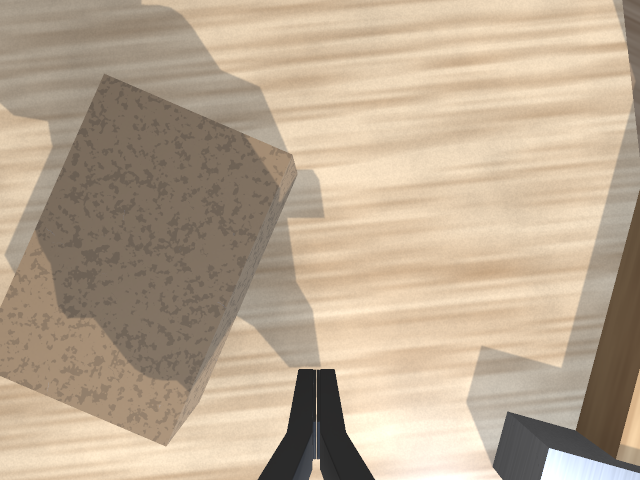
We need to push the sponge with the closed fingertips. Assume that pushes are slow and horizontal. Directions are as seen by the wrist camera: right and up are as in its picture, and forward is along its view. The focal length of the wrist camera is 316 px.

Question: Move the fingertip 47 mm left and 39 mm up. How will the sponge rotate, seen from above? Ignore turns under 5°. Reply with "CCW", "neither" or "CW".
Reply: neither

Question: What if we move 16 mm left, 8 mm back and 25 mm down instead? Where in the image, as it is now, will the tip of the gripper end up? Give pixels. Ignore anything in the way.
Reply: (269, 472)

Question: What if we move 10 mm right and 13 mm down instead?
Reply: (345, 422)

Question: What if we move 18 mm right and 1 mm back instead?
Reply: (367, 387)
